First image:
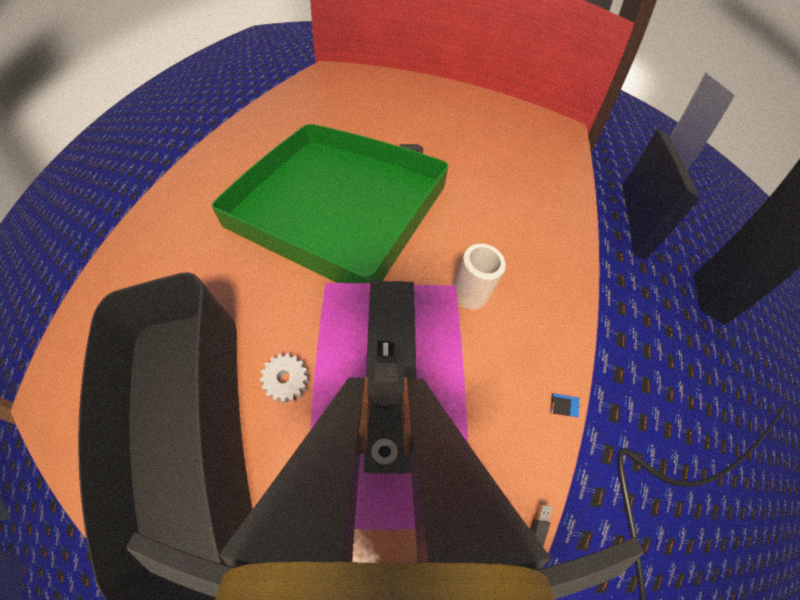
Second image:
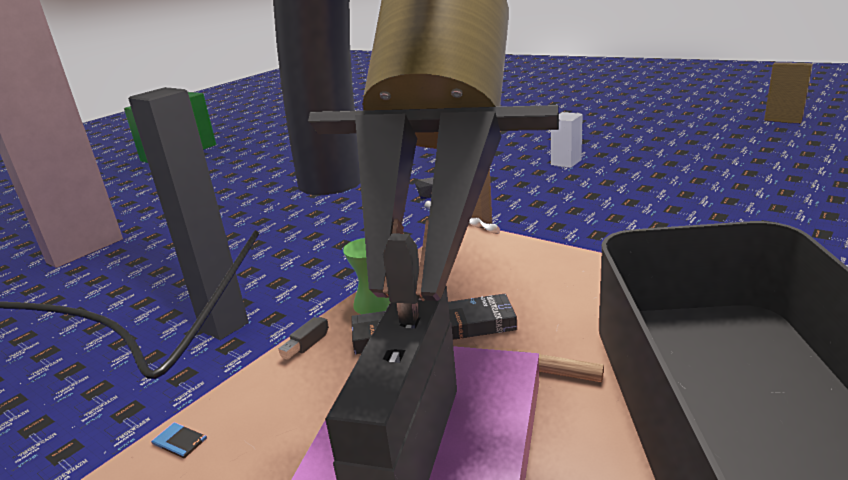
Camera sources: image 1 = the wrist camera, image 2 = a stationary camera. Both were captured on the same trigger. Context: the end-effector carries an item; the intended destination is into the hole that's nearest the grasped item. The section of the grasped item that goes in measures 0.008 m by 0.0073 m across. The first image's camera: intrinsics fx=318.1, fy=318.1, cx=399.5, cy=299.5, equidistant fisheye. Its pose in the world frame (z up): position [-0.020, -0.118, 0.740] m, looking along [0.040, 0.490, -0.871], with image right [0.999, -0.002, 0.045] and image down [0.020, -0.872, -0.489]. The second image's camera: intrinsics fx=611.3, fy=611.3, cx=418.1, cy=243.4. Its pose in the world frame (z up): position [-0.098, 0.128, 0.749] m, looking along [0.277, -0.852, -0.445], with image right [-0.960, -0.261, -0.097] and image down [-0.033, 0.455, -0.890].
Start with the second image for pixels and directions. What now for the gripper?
It's lined up and straight, so slide it straight in.

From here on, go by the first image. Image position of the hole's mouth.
(385, 398)

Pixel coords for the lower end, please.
(385, 397)

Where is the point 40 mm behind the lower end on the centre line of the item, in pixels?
(386, 373)

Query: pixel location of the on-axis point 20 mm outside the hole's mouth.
(385, 388)

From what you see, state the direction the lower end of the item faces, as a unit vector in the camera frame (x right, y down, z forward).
[-0.04, 0.49, 0.87]

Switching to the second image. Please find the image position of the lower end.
(408, 320)

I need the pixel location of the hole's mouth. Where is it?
(409, 322)

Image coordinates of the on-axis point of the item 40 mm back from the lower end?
(398, 240)

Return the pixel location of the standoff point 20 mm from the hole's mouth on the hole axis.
(405, 283)

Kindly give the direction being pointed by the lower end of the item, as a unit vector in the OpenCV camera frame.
[0.10, 0.89, 0.44]

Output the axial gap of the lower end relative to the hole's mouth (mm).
1.2 mm

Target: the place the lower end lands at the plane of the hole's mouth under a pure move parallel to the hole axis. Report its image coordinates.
(409, 322)

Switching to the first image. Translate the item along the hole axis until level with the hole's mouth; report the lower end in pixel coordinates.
(385, 398)
